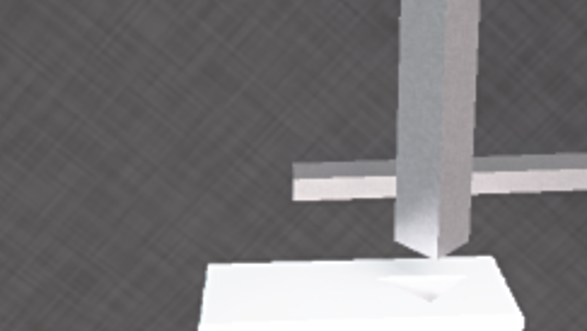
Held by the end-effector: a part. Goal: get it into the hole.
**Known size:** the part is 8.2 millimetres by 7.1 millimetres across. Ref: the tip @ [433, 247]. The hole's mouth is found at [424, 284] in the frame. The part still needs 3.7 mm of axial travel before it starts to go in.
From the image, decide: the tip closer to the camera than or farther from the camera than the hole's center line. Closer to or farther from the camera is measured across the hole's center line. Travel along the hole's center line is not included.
farther
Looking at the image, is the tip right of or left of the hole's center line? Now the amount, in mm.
0.9 mm right
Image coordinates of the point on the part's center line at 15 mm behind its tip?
[438, 109]
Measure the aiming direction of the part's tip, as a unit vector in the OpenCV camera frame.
[-0.02, 0.94, 0.34]
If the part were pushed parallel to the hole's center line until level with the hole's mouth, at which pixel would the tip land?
[433, 279]
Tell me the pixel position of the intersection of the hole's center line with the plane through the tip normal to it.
[424, 251]
